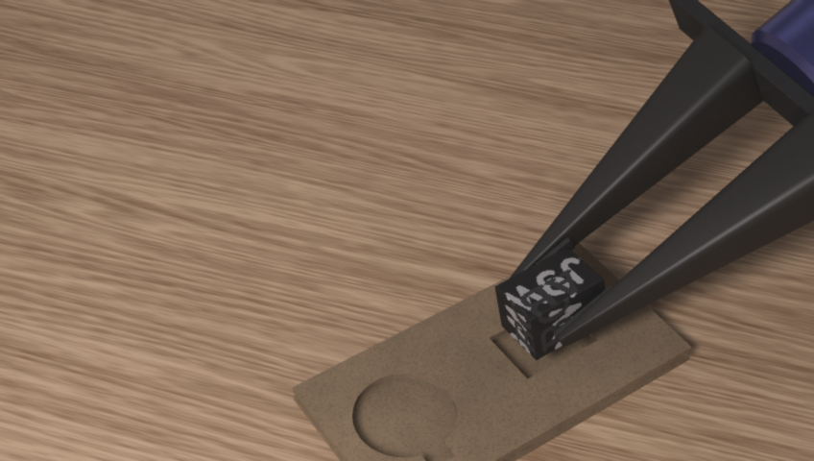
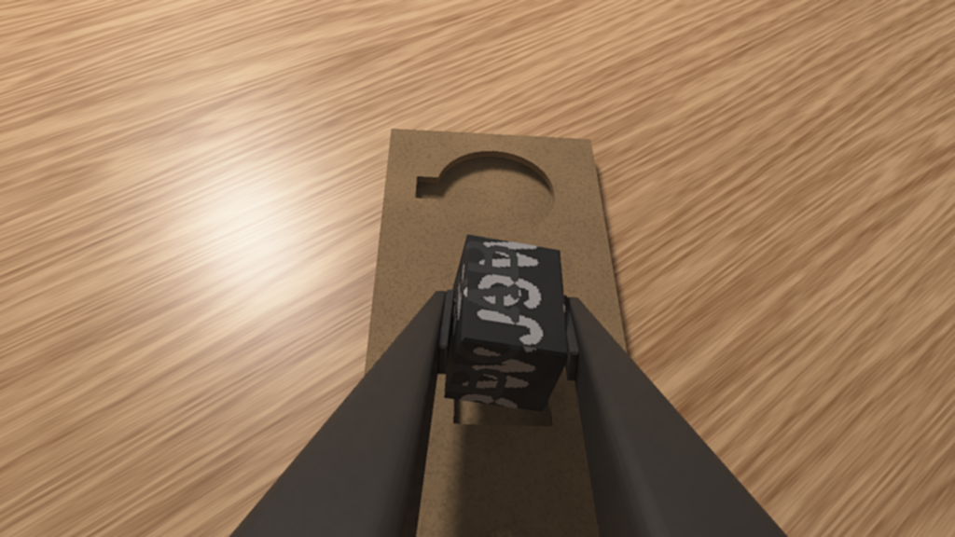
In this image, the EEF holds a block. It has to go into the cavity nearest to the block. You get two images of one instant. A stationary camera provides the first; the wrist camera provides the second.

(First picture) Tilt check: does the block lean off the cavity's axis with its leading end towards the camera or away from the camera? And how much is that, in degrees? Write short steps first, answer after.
Leading end at (554, 323)
20 mm back along its center line: (549, 284)
If it were straight, that would be at (558, 285)
The difference has a component of 1.3 px away from the camera
At about 2.07 px/mm, that's 1.3 / 2.07 = 0.6 mm
Its back end leans asin(0.6 / 20) = 2° that way, so its leading end points towards the camera
Answer: Towards, 2 deg
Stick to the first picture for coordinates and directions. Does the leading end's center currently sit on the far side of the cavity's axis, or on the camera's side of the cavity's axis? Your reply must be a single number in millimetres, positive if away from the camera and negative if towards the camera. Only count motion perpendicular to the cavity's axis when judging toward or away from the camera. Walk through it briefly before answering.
The first picture: leading end at (554, 323), cavity at (543, 338)
The second picture: leading end at (493, 350), cavity at (501, 364)
Let g be the gap along the axis, d the offset away from the first picture's camera, and s the offset to the right in the first picture
s ≈ 3.4 mm
In the first picture it looks 6.0 mm out along the axis: 0.65 g + 0.76 d = 6.0
In the second picture it looks 3.1 mm out along the axis: 0.53 g - 0.44 d - 0.73 s = 3.1
Solving: g = 10.0 mm, d = -0.7 mm
Answer: -0.7
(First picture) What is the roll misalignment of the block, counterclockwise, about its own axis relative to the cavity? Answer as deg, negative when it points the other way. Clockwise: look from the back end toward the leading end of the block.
-3
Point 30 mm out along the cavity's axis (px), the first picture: (548, 283)
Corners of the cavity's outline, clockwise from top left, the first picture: (489, 337), (558, 300), (598, 339), (527, 379)
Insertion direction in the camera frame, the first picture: [0.02, 0.71, 0.70]
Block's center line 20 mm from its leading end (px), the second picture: (514, 293)
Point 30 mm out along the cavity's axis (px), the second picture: (515, 292)
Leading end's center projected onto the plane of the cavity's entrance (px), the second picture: (490, 371)
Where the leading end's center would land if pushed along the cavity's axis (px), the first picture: (552, 341)
